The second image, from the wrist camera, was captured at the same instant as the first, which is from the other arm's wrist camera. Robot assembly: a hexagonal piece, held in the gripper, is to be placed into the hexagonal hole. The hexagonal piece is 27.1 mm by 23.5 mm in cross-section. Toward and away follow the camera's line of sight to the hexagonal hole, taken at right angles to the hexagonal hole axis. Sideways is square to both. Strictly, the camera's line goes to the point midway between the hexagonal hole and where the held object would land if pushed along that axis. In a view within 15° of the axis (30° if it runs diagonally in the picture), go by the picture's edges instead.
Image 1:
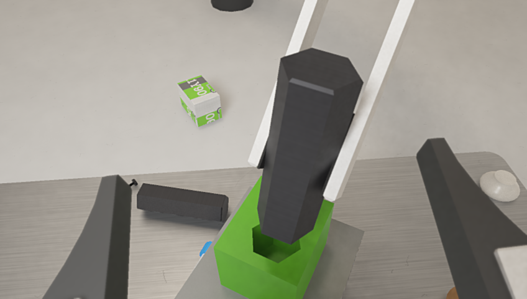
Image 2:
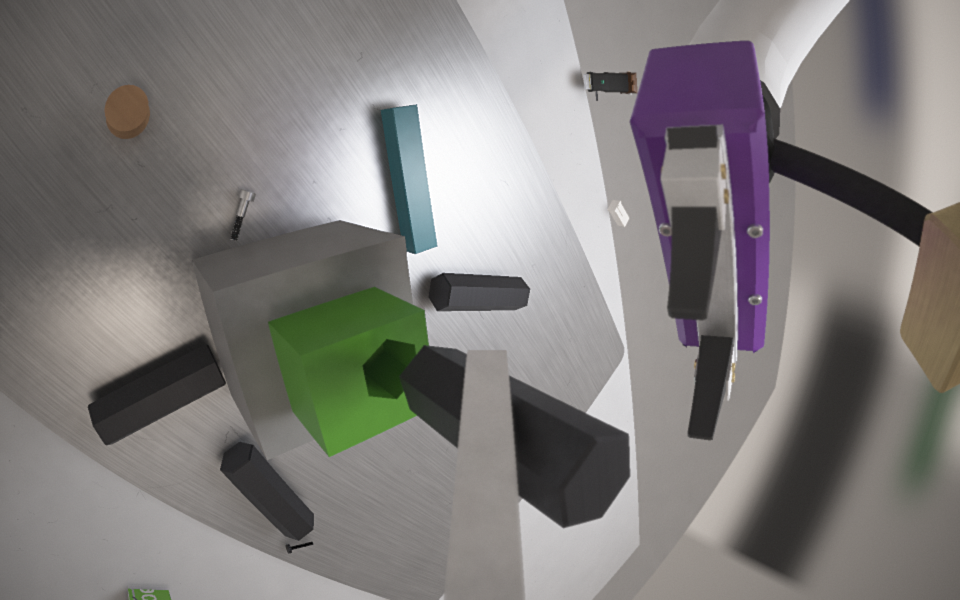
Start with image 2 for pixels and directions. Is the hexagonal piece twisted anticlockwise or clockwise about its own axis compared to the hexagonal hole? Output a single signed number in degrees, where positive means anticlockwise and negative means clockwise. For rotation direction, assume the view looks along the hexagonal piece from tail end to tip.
+5
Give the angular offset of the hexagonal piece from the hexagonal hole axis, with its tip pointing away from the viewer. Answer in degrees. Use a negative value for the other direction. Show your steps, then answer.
If it were straight, the hexagonal piece would be seen about 43° from end-on
It's seen about 36° from end-on
Its tail end leans 43 - 36 = 7° toward the viewer, so its tip points away from the viewer
Answer: +7
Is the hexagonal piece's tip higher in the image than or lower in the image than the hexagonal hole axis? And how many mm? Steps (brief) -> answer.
Tip at [431, 378], hexagonal hole at [391, 370]
Gap along the axis ≈ 24.1 mm
Pushed straight in, it lands at [396, 355]
Its miss has a component of 14.9 px toward the top of the picture
Scale that way ≈ 2.55 px/mm
Offset = 14.9 / 2.55 = 5.8 mm
Answer: higher, 5.8 mm
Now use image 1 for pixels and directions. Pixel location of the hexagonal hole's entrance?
[275, 238]
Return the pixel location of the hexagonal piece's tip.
[284, 220]
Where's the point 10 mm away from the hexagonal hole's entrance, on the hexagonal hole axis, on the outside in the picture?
[276, 227]
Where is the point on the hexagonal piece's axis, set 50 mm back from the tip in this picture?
[304, 137]
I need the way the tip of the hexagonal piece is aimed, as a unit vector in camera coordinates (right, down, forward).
[-0.11, 0.73, 0.68]
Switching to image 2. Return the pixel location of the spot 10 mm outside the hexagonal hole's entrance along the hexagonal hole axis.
[405, 379]
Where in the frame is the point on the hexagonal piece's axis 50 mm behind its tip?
[522, 435]
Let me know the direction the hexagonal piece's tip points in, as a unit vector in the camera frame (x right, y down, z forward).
[-0.56, -0.20, 0.81]
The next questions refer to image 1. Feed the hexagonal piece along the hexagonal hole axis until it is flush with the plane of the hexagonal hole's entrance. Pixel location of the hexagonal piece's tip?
[282, 247]
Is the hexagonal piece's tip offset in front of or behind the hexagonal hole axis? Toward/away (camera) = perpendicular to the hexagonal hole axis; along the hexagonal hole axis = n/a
in front
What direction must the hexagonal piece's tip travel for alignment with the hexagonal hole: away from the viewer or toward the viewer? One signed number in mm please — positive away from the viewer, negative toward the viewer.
+5.0
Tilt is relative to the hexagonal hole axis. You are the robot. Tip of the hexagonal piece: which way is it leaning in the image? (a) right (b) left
b
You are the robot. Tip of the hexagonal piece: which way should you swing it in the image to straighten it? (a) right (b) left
a
